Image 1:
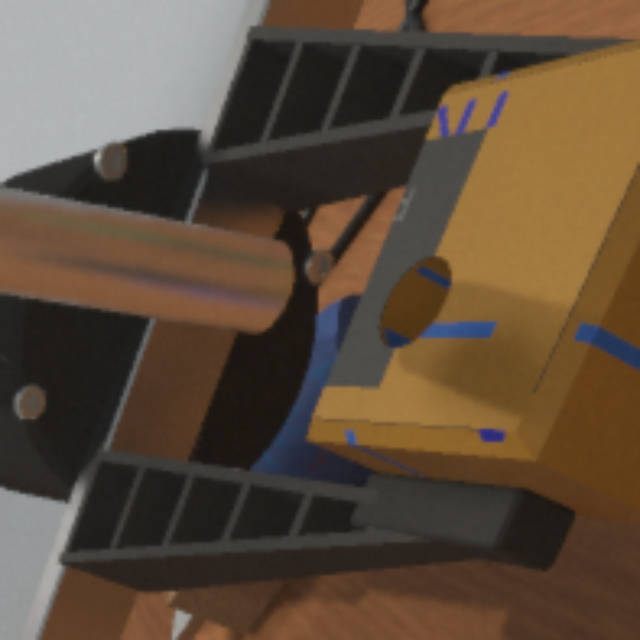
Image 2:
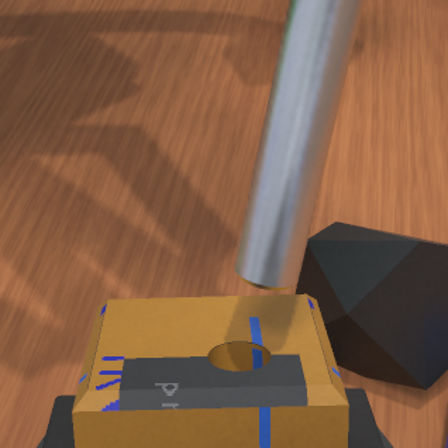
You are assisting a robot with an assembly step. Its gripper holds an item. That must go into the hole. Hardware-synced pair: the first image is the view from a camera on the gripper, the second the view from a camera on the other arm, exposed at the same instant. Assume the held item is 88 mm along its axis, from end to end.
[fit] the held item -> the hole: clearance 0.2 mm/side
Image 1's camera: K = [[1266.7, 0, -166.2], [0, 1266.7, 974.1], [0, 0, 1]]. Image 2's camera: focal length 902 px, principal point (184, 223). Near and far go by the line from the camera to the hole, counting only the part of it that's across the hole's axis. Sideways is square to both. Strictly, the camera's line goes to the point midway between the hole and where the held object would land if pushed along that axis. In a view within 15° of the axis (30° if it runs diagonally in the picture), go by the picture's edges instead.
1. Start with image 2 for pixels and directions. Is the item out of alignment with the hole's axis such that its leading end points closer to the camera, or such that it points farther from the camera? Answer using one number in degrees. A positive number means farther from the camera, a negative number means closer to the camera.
-1

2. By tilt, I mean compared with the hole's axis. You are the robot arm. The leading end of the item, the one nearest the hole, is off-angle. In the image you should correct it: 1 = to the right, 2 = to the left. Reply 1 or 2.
1

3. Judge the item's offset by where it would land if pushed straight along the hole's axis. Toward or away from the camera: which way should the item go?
Away from the camera

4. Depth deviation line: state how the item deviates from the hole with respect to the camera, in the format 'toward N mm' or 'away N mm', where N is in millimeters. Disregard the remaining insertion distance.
toward 4.8 mm
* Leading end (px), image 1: (271, 289)
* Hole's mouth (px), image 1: (414, 302)
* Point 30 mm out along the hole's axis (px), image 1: (185, 183)
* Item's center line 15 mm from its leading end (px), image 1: (146, 266)
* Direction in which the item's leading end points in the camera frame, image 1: [0.94, -0.04, 0.34]
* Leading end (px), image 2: (264, 279)
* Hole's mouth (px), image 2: (239, 355)
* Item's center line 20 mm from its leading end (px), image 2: (297, 130)
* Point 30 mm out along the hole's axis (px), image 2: (235, 147)
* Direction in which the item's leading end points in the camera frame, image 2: [-0.17, 0.93, 0.32]
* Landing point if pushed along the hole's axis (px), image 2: (265, 372)
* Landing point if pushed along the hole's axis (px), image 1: (367, 336)
